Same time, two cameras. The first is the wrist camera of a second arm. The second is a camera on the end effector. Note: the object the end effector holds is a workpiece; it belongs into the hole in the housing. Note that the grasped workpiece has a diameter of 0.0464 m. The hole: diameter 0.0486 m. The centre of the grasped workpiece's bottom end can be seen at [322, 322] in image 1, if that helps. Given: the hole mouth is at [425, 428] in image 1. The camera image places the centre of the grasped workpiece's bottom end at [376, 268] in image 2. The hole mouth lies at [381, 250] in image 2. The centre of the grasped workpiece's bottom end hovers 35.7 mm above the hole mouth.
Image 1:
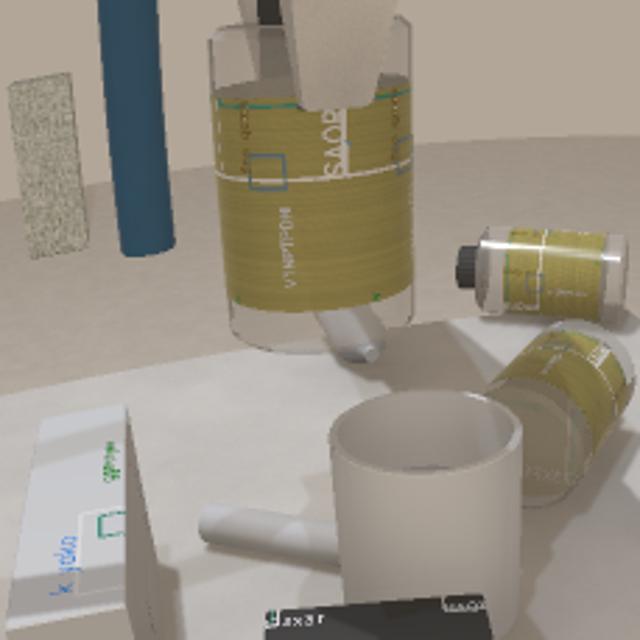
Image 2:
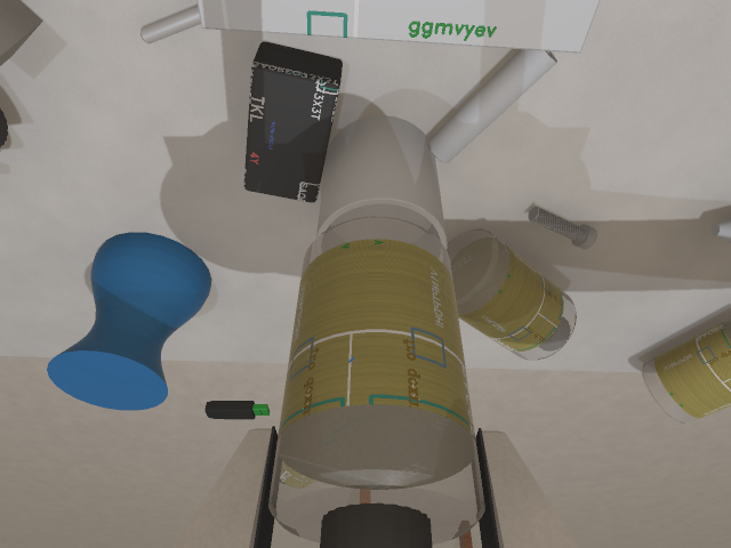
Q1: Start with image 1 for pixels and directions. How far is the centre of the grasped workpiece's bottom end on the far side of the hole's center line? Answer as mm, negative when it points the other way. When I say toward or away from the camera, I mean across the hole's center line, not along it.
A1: -8.7

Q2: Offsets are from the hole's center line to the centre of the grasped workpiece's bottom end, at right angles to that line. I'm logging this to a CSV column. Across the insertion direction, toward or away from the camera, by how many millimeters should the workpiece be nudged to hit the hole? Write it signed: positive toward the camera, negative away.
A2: -8.7

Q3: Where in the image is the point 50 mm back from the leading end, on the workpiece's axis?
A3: [312, 125]

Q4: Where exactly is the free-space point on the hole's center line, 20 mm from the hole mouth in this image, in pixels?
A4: [423, 361]

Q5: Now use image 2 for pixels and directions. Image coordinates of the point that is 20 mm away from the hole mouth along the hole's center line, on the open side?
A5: [381, 287]

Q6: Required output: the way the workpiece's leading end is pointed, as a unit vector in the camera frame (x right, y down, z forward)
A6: [0.02, -0.73, 0.69]

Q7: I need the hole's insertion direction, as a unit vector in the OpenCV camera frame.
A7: [0.02, -0.73, 0.69]

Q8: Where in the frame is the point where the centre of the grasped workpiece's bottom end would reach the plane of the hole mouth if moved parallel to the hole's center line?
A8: [376, 198]

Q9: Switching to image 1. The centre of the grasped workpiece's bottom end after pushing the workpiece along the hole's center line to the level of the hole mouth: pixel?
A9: [332, 448]

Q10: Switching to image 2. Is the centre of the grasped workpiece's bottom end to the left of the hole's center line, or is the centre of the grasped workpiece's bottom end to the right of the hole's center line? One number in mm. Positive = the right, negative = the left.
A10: -1.6

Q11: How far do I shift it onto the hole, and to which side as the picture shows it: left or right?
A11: 1.6 mm to the right
